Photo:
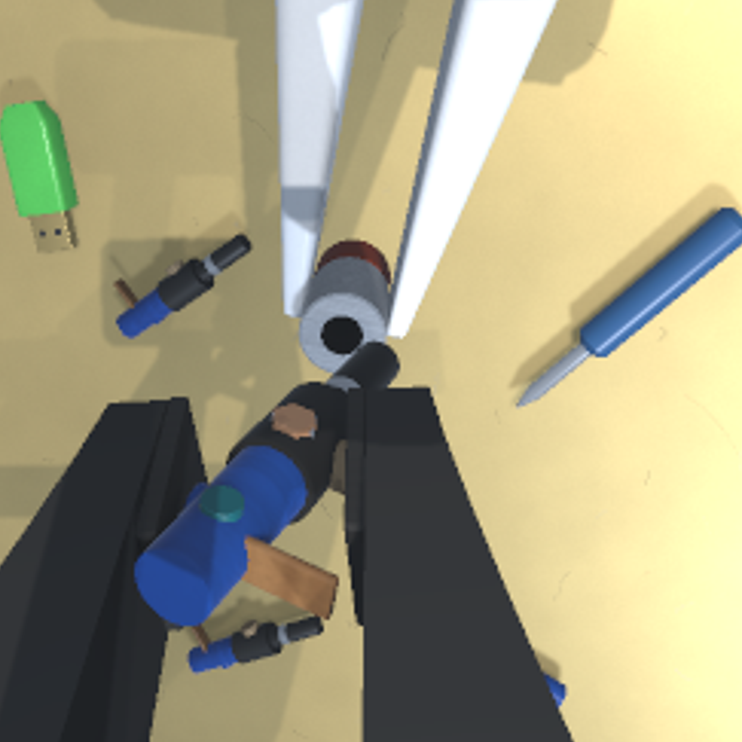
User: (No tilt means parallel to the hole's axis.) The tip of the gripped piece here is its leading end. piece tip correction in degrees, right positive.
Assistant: -20
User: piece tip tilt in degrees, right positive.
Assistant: 20
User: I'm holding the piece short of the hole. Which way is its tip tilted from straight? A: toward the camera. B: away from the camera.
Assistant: A
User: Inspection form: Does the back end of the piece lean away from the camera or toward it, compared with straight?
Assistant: The back end leans 6° away from the camera.
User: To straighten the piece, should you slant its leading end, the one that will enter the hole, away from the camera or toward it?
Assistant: away
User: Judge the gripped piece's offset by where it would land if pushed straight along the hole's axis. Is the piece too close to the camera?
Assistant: Yes.
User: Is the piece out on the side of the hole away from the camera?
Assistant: No
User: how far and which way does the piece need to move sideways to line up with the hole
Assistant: 6 mm left
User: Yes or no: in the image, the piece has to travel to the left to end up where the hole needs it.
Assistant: Yes
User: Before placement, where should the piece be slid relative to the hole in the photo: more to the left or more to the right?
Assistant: It should be slid more to the left.
